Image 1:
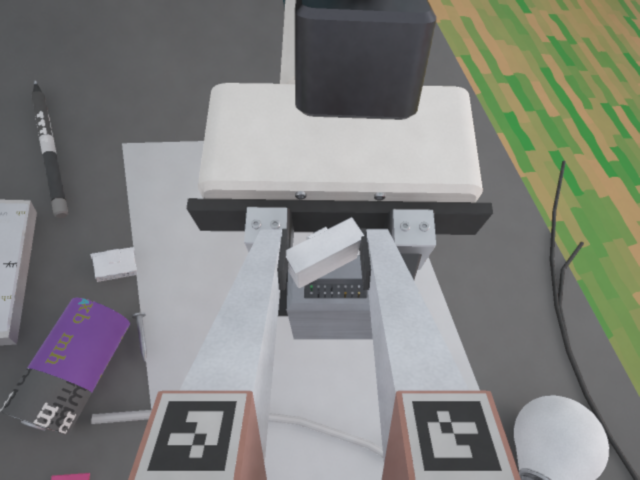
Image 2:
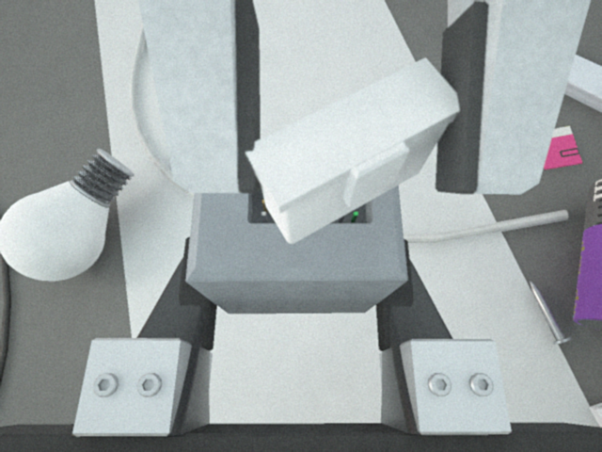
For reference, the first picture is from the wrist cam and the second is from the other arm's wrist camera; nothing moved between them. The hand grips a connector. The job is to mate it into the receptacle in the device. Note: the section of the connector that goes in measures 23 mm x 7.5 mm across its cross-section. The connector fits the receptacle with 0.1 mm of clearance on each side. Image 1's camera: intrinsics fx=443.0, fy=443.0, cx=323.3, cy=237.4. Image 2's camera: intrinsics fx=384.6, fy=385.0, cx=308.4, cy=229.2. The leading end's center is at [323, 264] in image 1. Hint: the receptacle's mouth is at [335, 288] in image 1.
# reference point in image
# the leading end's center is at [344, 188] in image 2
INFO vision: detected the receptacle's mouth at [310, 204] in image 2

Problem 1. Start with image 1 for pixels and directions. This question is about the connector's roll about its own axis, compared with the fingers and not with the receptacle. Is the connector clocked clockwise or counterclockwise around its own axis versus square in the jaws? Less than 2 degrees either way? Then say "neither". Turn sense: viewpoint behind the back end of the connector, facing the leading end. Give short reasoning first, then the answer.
Across its leading end, its midline runs from [293, 279] to [352, 249]
Square in the fingers, that would run from [289, 263] to [357, 264]
So it's rolled about 30° counterclockwise
Answer: Counterclockwise
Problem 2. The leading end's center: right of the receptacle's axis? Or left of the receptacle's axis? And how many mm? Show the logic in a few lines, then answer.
Leading end at [323, 264], receptacle at [335, 288]
Gap along the axis ≈ 14.4 mm
Pushed straight in, it lands at [323, 279]
Its miss has a component of 12.8 px left
Scale that way ≈ 2.73 px/mm
Offset = 12.8 / 2.73 = 4.7 mm
Answer: Left, 4.7 mm
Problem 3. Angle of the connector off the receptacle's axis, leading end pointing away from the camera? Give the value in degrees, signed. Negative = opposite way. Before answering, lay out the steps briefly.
If it were straight, the connector would be seen about 22° from end-on
It's seen about 23° from end-on
Its back end leans 23 - 22 = 1° away from the camera, so its leading end points towards the camera
Answer: -1
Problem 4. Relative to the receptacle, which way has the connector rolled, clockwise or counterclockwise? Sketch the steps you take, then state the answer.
Across its leading end, its midline runs from [293, 279] to [352, 249]
Matched to the receptacle, that would run from [289, 263] to [357, 264]
So it's rolled about 30° counterclockwise
Answer: Counterclockwise
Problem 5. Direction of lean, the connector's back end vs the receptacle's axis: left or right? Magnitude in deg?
Right, 1 degree
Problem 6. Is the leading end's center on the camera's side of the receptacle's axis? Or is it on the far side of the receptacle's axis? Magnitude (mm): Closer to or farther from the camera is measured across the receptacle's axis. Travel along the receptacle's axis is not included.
Far side, 3.3 mm
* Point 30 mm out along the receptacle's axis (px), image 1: [338, 255]
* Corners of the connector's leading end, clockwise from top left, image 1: [287, 270], [346, 240], [357, 257], [298, 289]
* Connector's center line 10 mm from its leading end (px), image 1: [324, 252]
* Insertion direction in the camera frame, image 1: [-0.01, 0.44, 0.90]
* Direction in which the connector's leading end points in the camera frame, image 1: [-0.03, 0.44, 0.90]
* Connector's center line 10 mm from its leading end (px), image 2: [351, 153]
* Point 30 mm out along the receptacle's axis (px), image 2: [319, 100]
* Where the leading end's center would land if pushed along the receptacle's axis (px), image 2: [335, 222]
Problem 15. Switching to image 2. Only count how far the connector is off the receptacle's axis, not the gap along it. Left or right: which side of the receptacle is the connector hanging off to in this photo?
right
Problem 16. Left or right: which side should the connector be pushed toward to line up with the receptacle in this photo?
left
